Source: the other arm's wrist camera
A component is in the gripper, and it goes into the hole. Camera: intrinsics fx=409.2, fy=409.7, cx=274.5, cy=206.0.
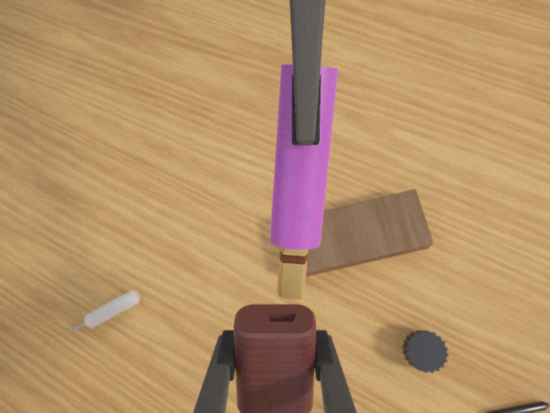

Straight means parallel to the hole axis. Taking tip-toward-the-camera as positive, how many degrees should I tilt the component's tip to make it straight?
-3 degrees
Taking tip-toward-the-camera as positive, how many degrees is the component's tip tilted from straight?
3 degrees
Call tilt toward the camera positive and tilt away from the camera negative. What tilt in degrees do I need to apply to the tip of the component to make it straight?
-3°
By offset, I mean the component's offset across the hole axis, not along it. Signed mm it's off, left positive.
-2.8 mm
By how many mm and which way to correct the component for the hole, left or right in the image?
2.8 mm left
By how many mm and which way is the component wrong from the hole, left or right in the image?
2.8 mm right
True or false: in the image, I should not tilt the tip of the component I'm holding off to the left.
True
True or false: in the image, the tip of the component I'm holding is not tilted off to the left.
False
